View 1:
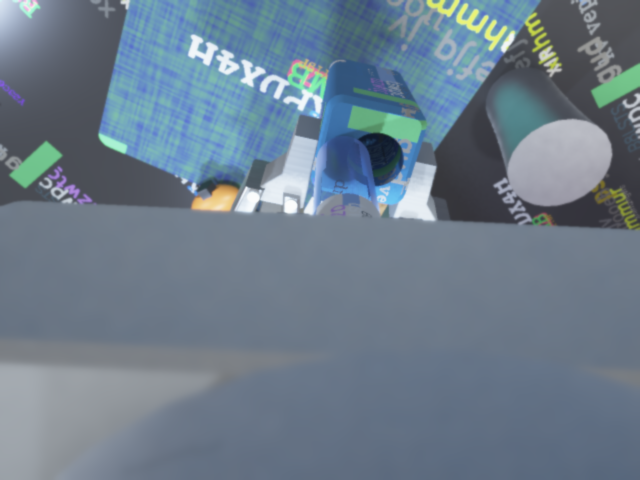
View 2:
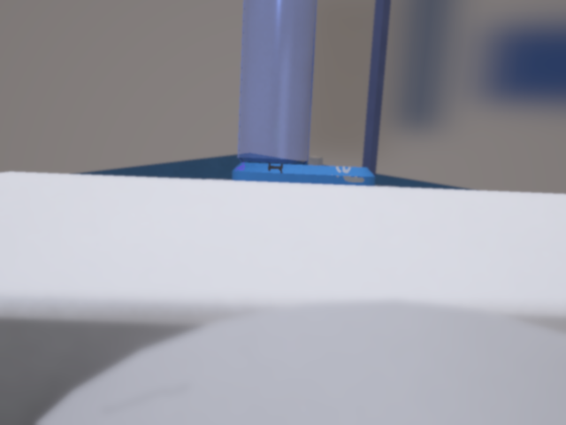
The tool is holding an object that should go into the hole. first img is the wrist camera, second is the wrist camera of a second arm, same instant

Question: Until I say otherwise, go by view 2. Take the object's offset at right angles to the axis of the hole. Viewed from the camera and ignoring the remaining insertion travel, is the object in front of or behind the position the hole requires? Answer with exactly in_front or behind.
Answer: in_front

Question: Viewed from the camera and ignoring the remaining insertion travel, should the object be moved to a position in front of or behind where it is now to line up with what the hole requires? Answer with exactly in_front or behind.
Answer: behind

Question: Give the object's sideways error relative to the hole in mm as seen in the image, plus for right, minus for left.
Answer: -11.2 mm

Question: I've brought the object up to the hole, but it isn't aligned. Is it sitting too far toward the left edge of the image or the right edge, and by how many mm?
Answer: The left edge, 11.2 mm

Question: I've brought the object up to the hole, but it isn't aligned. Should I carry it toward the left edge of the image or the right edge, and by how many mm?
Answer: The right edge, 11.2 mm
